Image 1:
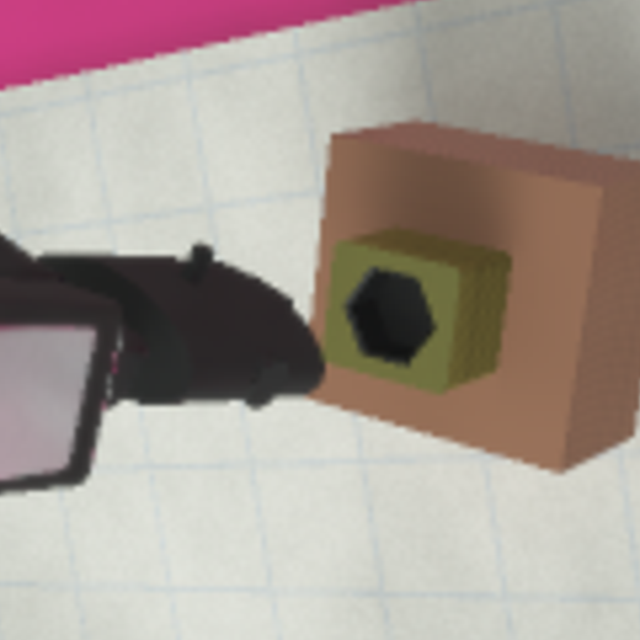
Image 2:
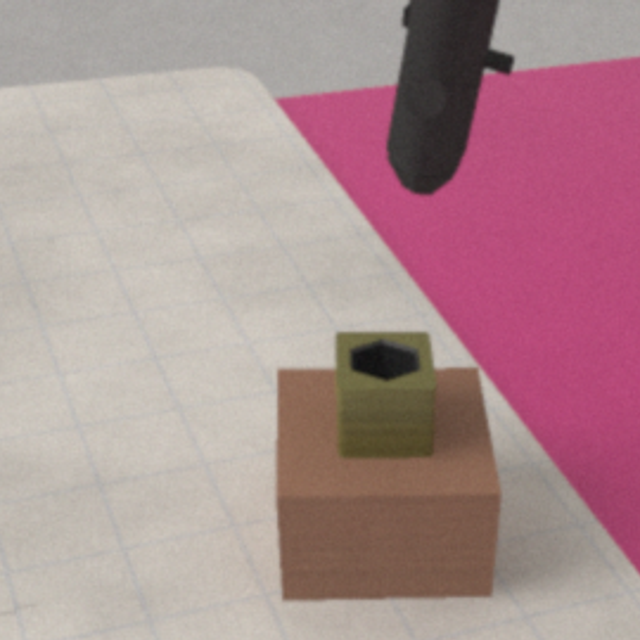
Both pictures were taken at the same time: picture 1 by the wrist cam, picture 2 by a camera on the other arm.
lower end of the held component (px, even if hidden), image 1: (273, 326)
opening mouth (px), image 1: (388, 316)
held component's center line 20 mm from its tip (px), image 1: (160, 327)
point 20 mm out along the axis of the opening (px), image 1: (293, 346)
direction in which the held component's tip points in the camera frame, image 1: [0.63, 0.00, 0.78]
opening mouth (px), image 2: (384, 359)
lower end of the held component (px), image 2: (418, 188)
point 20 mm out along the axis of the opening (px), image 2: (386, 236)
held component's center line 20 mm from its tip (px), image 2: (449, 36)
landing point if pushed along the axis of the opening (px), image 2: (413, 367)
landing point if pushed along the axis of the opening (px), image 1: (410, 285)
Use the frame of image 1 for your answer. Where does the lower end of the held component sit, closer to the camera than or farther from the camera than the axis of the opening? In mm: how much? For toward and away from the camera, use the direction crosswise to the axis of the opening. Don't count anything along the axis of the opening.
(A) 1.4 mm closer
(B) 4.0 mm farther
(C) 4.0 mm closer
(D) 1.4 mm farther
C
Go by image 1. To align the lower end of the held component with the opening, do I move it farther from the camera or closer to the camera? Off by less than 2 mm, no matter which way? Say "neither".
farther
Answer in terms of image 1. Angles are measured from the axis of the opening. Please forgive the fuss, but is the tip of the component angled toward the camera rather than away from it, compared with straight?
No
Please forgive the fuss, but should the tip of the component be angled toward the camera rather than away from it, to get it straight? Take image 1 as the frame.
Yes
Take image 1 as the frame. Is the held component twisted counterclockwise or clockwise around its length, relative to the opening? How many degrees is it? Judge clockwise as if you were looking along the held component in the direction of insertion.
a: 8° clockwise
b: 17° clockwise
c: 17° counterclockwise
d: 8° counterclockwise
b
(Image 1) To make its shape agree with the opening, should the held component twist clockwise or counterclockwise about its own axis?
counterclockwise
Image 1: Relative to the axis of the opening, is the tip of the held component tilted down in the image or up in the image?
down
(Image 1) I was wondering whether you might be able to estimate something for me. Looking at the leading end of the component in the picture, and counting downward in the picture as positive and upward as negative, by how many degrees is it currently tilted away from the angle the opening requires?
+9°
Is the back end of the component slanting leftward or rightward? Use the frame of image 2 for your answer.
It slants rightward.
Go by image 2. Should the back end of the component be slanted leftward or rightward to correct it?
It should be slanted leftward.
